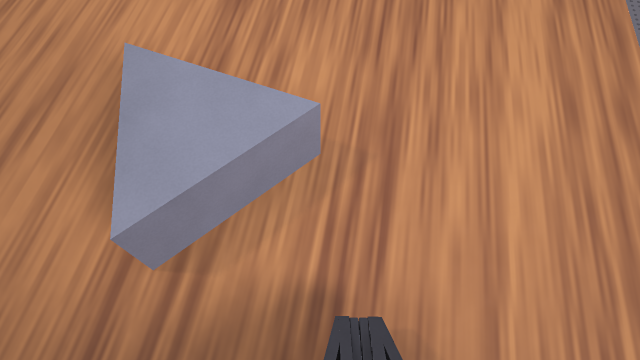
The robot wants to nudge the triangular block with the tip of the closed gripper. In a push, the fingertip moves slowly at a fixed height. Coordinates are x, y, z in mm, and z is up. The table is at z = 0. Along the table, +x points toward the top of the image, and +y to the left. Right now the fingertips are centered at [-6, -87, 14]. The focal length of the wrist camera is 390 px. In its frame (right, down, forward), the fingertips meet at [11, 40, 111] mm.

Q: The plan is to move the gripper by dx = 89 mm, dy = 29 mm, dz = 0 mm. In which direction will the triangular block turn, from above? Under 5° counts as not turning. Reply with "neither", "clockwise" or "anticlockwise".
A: anticlockwise

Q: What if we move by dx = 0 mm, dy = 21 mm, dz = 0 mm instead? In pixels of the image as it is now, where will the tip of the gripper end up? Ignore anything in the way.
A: [284, 322]

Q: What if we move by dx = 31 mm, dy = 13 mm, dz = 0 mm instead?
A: [313, 220]

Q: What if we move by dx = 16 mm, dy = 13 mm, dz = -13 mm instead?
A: [312, 276]
